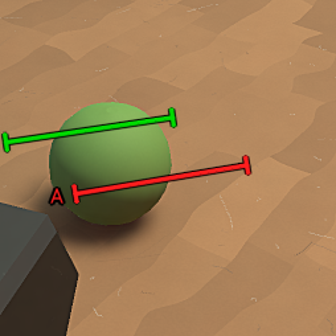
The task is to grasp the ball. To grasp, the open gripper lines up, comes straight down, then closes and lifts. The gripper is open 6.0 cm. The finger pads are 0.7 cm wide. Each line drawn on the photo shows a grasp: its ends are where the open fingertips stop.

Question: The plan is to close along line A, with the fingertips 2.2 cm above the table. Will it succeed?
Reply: No
